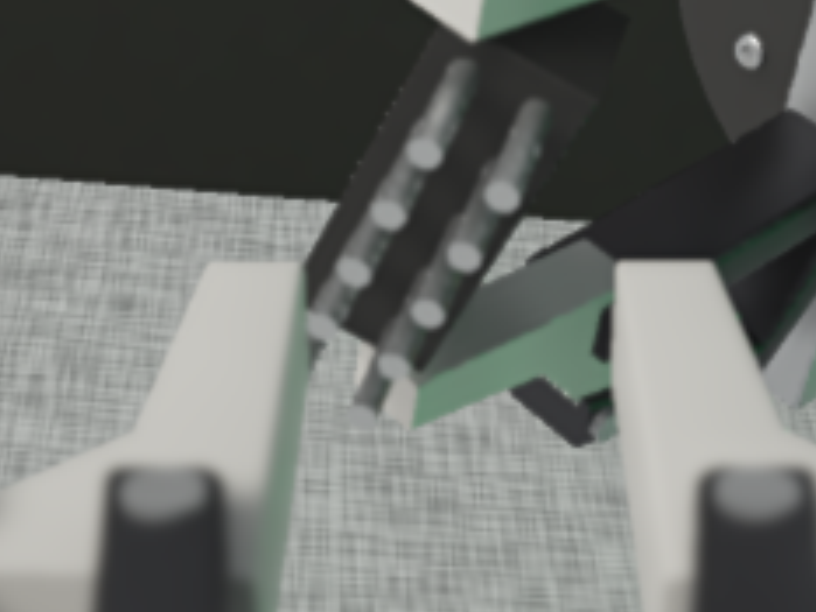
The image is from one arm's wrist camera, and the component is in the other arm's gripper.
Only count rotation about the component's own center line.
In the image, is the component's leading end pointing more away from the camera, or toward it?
toward
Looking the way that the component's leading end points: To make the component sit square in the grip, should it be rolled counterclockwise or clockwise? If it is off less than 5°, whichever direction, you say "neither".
clockwise
